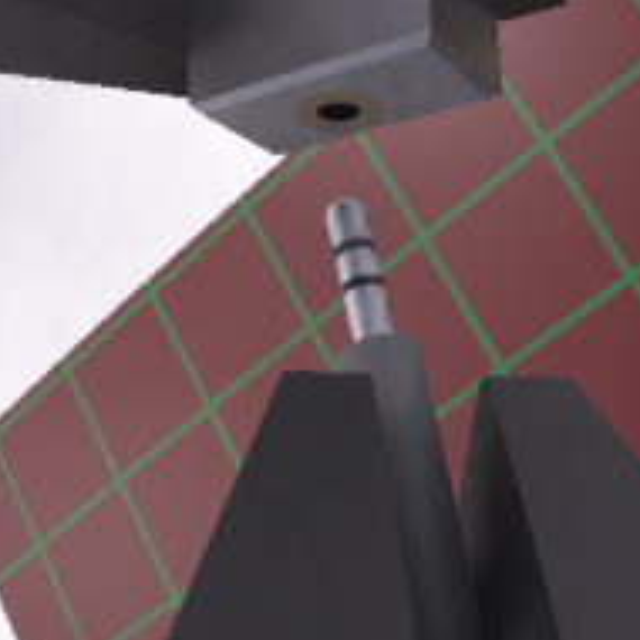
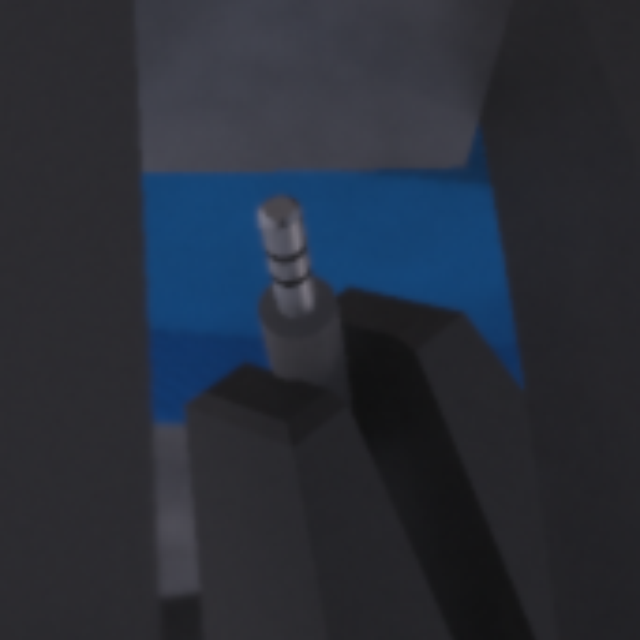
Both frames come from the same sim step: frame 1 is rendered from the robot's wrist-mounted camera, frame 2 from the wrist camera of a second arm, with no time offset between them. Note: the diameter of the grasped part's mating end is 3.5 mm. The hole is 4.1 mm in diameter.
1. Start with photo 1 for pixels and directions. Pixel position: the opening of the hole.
x=338, y=111
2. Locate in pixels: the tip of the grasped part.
x=344, y=205
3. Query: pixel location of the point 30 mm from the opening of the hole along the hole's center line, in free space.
x=344, y=433
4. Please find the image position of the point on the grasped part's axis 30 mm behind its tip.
x=417, y=535
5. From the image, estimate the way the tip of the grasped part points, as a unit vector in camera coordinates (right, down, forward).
[-0.16, -0.94, 0.29]
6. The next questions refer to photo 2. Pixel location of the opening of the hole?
x=268, y=102
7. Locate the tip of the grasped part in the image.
x=278, y=208
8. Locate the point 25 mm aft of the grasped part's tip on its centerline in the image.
x=309, y=370
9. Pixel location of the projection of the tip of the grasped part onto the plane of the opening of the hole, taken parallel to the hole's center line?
x=293, y=122
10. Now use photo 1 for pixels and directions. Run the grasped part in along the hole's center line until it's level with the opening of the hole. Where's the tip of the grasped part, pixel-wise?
x=341, y=98
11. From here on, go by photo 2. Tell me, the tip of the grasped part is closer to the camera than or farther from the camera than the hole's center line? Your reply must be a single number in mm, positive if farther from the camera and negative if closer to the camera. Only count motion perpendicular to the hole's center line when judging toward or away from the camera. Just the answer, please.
-1.7
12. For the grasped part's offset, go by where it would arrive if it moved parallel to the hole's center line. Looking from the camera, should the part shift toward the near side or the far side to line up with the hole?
Far side
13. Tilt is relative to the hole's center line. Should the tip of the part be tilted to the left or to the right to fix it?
The tip should be tilted to the right.
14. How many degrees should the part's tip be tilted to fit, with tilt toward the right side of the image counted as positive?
13°
